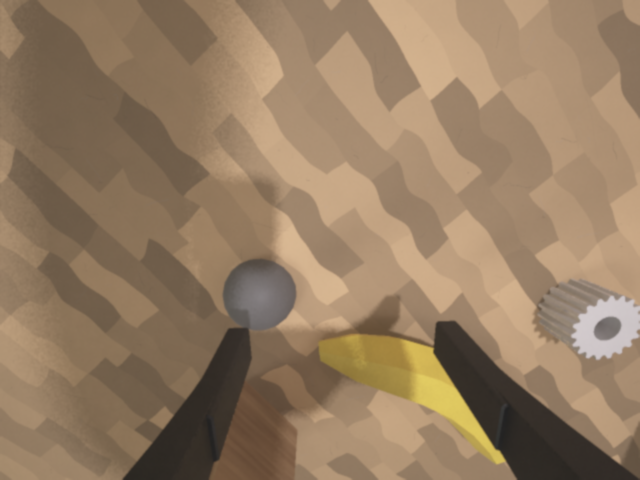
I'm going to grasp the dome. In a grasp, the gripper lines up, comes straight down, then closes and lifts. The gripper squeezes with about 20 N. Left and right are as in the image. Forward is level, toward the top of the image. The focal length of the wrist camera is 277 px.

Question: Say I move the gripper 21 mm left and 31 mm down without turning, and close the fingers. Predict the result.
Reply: It slips out of the fingers as they lift.

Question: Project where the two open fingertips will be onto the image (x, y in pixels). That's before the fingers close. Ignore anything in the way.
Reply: [224, 307] and [369, 303]

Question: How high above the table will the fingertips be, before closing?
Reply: 15 mm

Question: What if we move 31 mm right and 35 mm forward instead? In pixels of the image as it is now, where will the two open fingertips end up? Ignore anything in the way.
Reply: [327, 262] and [523, 256]

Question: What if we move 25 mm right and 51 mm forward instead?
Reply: [311, 222] and [515, 216]

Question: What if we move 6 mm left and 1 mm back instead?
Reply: [237, 346] and [420, 340]

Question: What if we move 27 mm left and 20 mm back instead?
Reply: [191, 385] and [368, 378]
